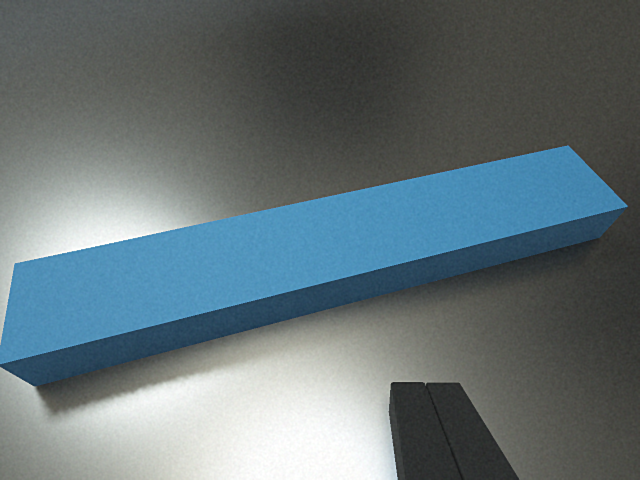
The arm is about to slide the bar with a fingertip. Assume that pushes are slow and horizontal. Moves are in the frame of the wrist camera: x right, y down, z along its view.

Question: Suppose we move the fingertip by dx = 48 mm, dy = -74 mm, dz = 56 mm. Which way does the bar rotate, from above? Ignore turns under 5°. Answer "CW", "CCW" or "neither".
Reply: CCW
